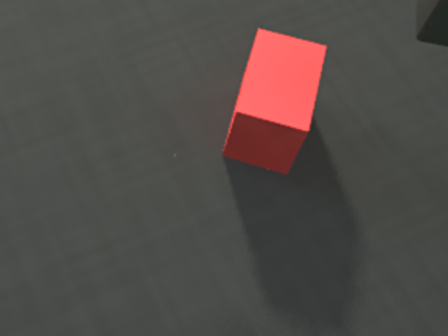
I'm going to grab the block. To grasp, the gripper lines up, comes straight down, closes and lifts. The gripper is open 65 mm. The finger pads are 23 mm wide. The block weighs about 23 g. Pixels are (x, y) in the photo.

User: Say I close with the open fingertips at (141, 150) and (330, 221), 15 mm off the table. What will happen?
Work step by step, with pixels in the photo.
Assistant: Way in: clear.
Between the pads: nothing. They close 6 mm to the side of it.
Answer: The fingers miss it, and close on air.
